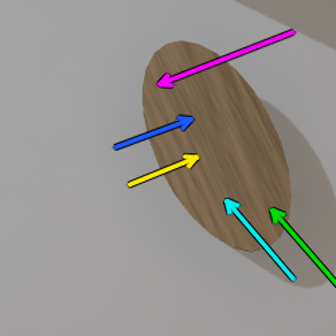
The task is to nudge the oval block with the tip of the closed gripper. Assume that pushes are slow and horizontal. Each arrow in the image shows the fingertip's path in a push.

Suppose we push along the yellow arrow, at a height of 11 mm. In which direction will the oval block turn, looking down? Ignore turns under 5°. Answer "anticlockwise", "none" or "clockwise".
none
